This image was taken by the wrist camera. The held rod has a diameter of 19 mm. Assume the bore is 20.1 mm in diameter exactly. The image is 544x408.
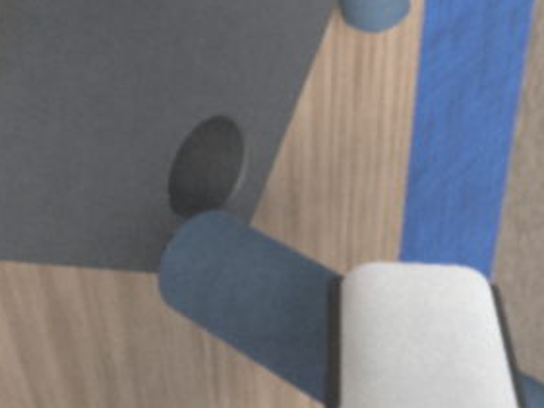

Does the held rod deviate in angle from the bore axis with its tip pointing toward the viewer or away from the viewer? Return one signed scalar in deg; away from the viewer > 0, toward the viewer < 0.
4.7
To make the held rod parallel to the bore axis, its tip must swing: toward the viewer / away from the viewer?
toward
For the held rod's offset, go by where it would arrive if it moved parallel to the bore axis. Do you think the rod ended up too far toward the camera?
Yes
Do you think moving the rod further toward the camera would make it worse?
Yes
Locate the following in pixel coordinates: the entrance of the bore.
(210, 171)
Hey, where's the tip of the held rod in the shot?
(192, 257)
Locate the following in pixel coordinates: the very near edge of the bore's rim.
(179, 153)
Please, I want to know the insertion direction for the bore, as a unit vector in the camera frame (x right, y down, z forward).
[-0.81, -0.43, 0.40]
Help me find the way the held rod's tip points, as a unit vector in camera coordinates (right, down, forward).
[-0.76, -0.44, 0.47]
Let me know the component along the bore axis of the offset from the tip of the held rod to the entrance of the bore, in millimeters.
7 mm
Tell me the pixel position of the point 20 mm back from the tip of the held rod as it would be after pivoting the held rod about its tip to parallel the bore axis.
(283, 305)
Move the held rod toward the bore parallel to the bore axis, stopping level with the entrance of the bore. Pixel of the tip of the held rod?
(164, 242)
